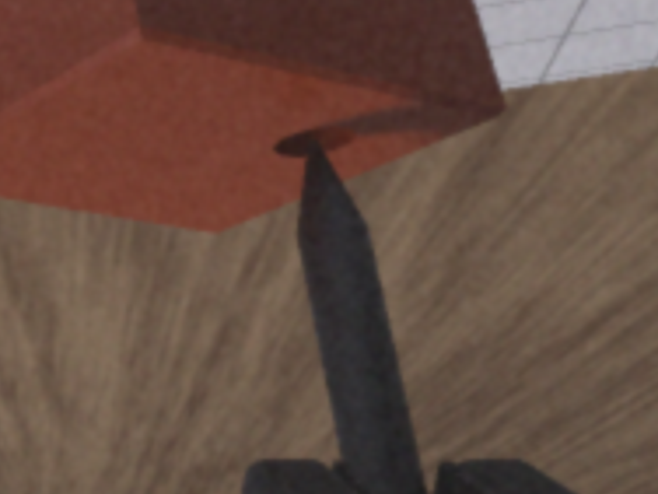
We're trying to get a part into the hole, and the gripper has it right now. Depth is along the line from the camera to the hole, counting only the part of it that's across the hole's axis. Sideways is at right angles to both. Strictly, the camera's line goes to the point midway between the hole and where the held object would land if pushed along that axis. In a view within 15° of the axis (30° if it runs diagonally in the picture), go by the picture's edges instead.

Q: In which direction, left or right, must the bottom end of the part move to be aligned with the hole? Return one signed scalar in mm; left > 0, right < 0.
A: -0.1
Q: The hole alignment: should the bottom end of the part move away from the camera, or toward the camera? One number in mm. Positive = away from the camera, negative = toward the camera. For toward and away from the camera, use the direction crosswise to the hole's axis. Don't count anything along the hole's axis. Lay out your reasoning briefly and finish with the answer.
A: Tip at (312, 142), hole at (314, 142)
Gap along the axis ≈ 1.2 mm
Pushed straight in, it lands at (309, 128)
Its miss has a component of 14.6 px toward the camera
Scale that way ≈ 4.33 px/mm
Offset = 14.6 / 4.33 = 3.4 mm
Final answer: 3.4
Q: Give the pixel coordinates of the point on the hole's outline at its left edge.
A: (273, 150)
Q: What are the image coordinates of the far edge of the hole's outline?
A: (317, 154)
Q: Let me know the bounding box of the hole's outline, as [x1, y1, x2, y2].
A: [273, 126, 356, 157]
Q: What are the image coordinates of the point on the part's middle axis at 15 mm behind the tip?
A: (350, 319)
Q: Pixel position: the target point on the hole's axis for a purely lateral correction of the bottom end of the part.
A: (317, 155)
